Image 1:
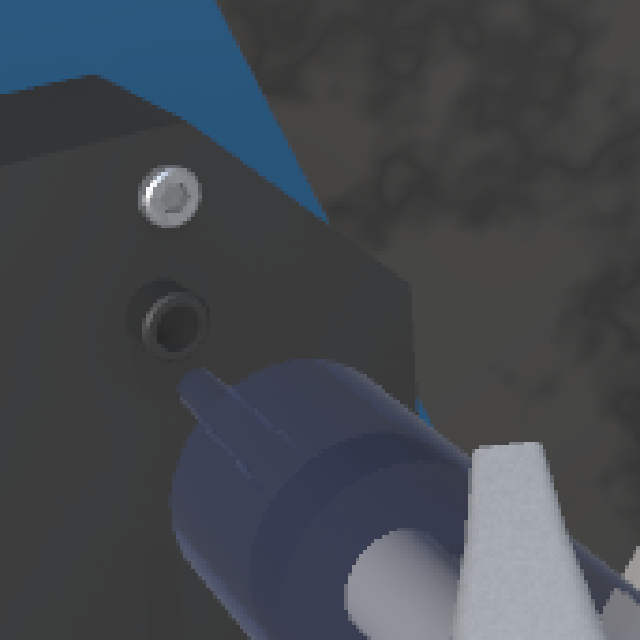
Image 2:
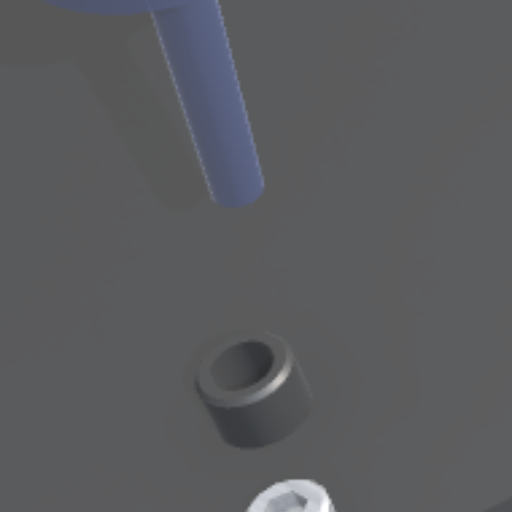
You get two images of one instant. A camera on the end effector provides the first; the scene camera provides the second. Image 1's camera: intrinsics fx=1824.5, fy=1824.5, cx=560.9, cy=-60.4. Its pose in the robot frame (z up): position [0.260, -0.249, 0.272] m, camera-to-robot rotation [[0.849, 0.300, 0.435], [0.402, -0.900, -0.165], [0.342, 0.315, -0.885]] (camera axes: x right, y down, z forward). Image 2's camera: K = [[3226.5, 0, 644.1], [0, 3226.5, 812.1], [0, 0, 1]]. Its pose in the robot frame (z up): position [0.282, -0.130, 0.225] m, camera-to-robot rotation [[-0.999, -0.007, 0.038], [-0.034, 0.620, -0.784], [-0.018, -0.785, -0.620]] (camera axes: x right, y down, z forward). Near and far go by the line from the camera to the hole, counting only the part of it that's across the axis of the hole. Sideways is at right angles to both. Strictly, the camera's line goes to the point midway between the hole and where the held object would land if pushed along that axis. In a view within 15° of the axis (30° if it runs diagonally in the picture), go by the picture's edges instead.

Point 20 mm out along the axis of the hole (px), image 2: (139, 155)
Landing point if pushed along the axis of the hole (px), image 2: (306, 338)
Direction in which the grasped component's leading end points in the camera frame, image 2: [0.13, 0.61, 0.78]
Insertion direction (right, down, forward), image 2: [0.25, 0.60, 0.76]
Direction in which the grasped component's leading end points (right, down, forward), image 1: [-0.51, -0.12, 0.85]
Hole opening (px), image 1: (178, 328)
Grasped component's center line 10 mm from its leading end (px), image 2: (203, 73)
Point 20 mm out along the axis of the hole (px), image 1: (273, 396)
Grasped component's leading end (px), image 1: (196, 387)
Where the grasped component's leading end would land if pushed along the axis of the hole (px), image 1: (132, 338)
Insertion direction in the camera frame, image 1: [-0.61, -0.15, 0.78]
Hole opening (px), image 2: (241, 365)

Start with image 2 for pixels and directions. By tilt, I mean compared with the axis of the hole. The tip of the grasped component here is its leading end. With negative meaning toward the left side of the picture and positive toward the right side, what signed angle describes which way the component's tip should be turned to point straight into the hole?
+7°

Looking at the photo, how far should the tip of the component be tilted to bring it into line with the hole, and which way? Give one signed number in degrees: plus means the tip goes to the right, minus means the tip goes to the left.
7°
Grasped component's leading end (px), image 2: (237, 189)
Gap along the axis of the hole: 14.3 mm
